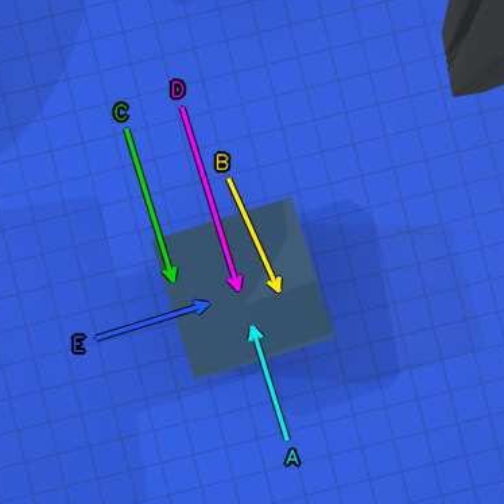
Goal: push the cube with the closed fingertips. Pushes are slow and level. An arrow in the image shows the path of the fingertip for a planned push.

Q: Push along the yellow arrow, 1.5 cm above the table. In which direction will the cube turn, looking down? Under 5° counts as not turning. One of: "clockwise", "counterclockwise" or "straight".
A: clockwise
